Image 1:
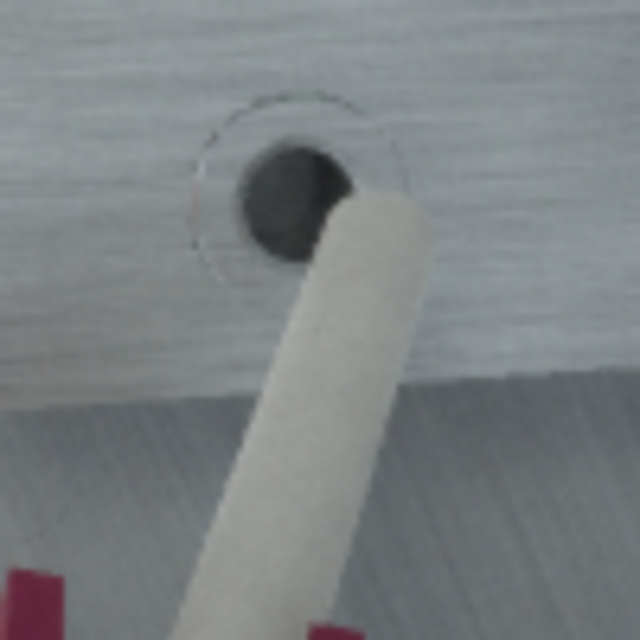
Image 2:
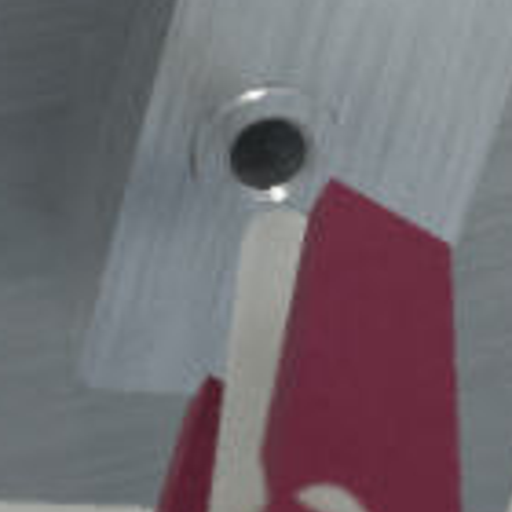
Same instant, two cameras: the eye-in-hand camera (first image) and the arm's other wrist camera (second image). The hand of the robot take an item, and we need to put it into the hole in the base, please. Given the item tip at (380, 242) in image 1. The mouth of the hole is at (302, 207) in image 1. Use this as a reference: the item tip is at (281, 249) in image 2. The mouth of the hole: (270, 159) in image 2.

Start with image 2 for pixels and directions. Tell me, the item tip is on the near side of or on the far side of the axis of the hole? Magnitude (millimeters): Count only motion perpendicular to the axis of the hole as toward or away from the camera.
2.1 mm to the far side
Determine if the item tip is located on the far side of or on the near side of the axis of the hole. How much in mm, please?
2.1 mm to the far side
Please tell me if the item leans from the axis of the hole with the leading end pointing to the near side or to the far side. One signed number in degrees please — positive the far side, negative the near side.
+27
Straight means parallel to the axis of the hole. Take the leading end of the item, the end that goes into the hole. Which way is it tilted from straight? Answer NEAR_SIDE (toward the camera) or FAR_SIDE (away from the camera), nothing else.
FAR_SIDE
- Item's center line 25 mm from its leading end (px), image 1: (324, 408)
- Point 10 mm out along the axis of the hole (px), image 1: (323, 222)
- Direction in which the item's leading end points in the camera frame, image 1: [0.20, -0.54, 0.82]
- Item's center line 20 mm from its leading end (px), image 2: (283, 280)
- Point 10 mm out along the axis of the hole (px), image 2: (291, 202)
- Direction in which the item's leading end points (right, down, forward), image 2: [-0.09, -0.02, 1.00]
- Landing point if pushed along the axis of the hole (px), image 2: (252, 185)
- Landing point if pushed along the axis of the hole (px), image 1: (347, 219)
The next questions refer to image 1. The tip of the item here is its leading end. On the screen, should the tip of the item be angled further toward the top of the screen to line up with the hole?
No
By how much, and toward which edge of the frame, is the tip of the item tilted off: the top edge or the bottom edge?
19° toward the top edge
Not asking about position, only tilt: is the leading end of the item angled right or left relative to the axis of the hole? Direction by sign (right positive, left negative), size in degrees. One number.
+18
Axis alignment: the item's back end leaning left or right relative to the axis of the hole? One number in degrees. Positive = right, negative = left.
-18
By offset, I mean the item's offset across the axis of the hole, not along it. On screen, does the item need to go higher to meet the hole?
Yes
